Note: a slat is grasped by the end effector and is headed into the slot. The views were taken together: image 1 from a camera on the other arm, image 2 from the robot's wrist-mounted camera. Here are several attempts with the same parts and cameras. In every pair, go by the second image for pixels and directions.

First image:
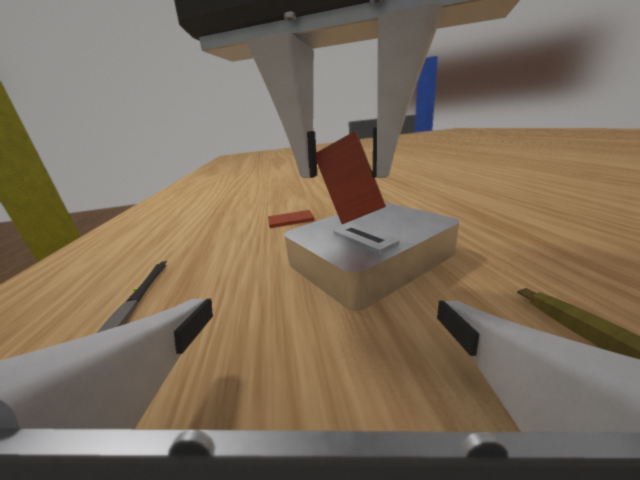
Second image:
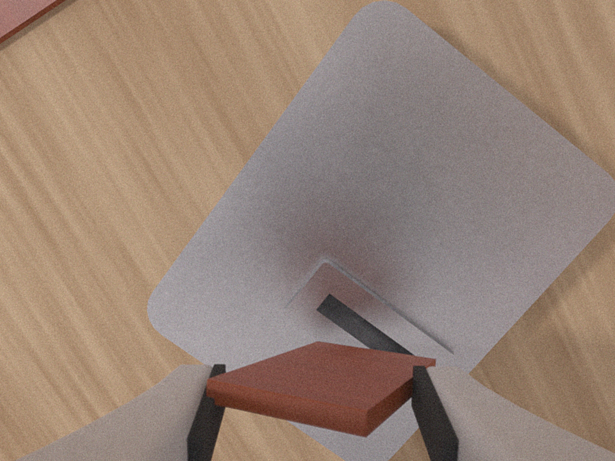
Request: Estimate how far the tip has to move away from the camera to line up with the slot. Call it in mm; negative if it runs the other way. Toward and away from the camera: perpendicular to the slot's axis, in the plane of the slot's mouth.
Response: 0.0
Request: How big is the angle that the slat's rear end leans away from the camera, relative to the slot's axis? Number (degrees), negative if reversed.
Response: -20
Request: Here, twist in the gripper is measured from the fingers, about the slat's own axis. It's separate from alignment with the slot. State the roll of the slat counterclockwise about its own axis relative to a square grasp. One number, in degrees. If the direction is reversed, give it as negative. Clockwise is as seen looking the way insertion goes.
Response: -4
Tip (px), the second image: (374, 358)
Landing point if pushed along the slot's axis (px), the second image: (370, 335)
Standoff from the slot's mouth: 10.6 mm

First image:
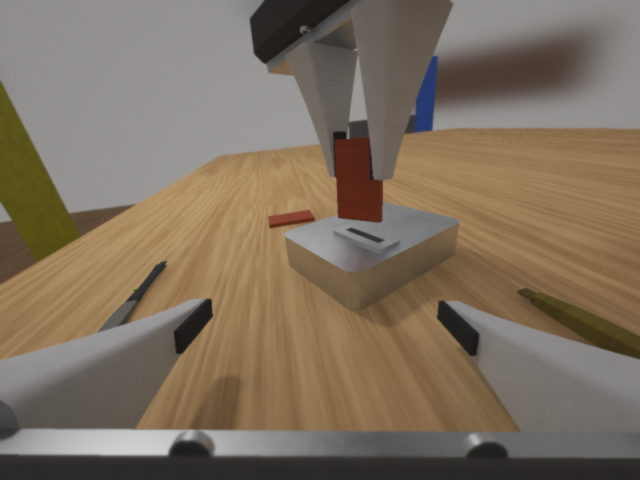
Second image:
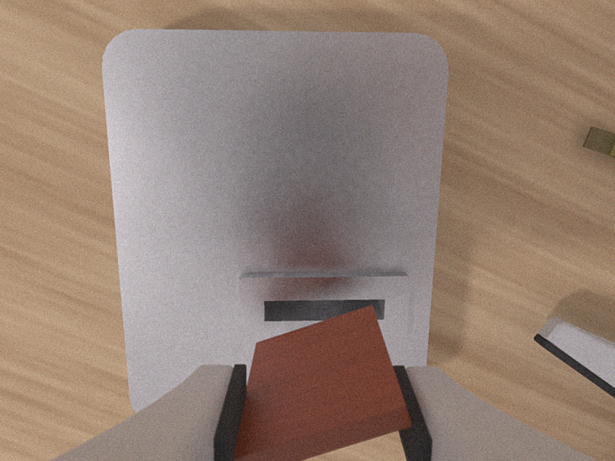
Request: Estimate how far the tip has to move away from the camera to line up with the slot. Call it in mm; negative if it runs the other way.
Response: -0.4
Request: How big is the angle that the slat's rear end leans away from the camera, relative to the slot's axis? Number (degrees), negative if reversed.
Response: -5
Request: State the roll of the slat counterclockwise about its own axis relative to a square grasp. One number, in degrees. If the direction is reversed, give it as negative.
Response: 19
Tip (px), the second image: (316, 331)
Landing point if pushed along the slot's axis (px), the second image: (313, 314)
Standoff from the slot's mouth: 8.2 mm

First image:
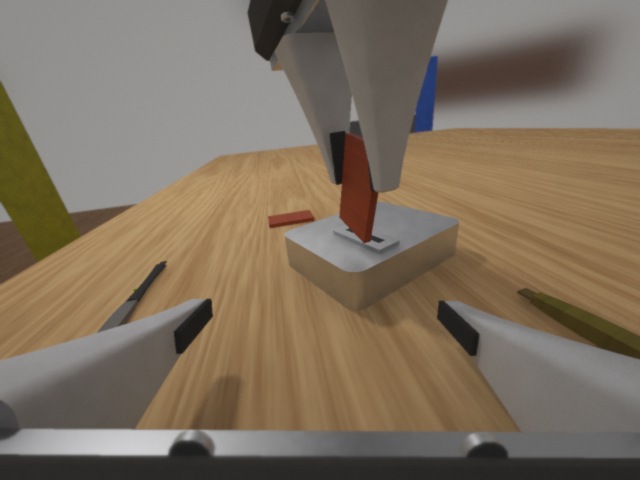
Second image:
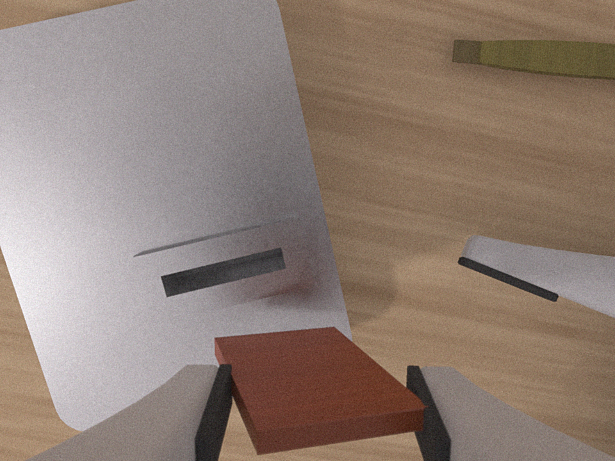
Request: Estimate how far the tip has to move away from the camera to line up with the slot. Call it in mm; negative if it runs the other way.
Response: -11.2
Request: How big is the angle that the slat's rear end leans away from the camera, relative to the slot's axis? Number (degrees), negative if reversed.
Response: -3
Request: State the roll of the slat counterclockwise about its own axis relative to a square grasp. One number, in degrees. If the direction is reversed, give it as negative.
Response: 1
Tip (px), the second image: (275, 339)
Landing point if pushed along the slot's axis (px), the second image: (274, 323)
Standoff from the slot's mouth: 9.6 mm

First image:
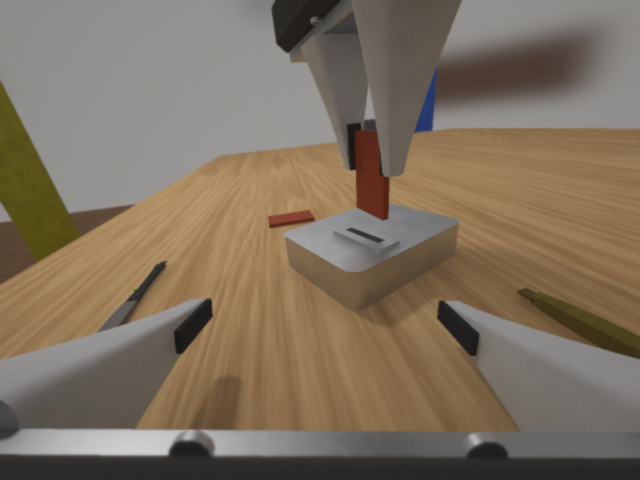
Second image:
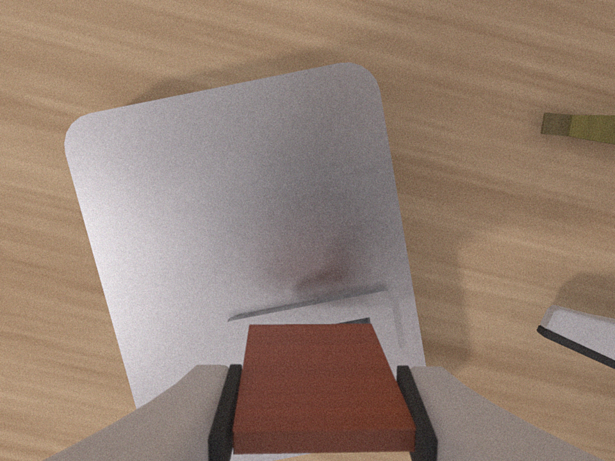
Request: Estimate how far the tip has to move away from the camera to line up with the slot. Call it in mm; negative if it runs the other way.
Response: 5.7
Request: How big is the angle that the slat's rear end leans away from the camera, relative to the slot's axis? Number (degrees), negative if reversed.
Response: 0
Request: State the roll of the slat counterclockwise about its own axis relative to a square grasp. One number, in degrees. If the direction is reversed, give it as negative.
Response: 0
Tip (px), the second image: (310, 331)
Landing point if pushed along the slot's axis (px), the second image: (309, 313)
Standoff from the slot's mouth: 10.6 mm

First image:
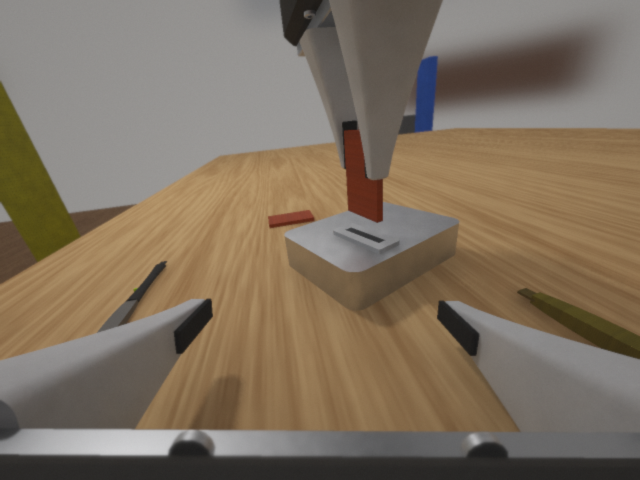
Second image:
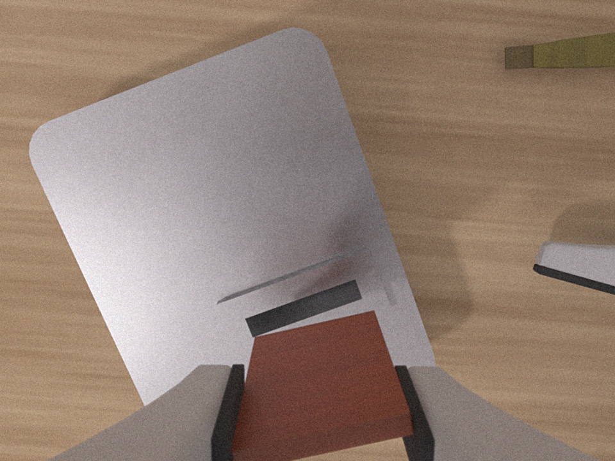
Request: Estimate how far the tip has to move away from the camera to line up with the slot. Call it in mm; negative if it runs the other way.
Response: -0.7
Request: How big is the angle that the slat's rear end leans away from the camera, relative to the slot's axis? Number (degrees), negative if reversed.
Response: 0
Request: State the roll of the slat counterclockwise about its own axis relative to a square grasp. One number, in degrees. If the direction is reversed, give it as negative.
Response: 14
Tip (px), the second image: (316, 331)
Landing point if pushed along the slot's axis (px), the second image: (315, 311)
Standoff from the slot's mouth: 11.6 mm

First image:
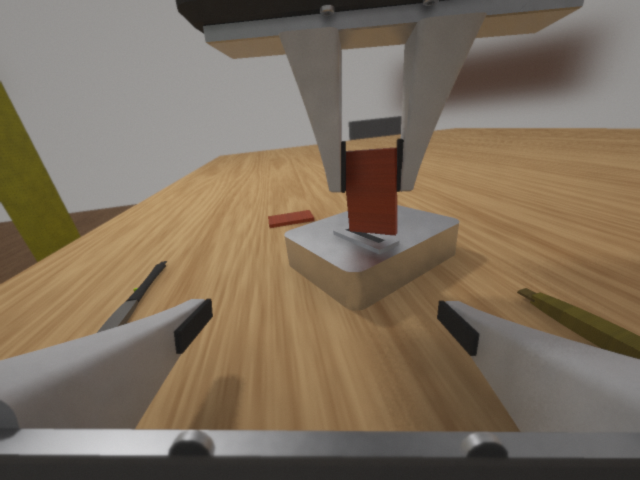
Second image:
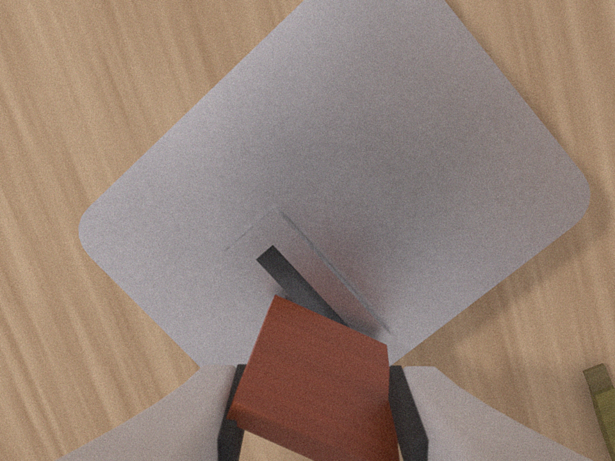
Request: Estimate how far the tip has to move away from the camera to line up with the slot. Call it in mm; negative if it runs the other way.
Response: -4.4
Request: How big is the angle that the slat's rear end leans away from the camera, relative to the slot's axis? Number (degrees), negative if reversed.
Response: 0
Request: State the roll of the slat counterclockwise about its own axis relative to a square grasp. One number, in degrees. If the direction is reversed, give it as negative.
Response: -24
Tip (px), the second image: (327, 326)
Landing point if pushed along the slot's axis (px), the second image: (327, 320)
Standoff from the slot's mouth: 3.2 mm
